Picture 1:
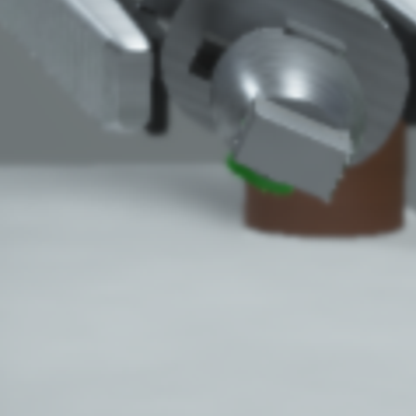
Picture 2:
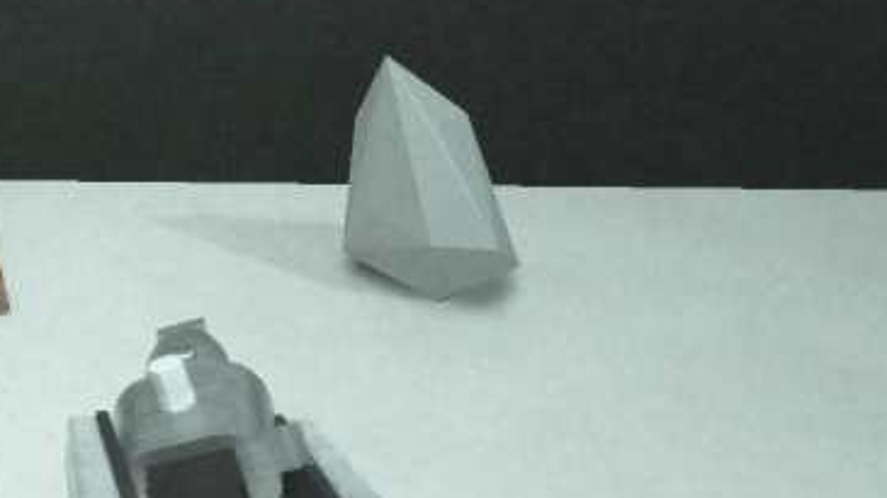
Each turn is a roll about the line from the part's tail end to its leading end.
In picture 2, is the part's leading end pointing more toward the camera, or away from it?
away
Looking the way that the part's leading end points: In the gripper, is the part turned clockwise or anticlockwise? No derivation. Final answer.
anticlockwise
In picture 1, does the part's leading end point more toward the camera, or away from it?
toward
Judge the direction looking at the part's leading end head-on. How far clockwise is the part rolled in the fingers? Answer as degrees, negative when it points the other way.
23
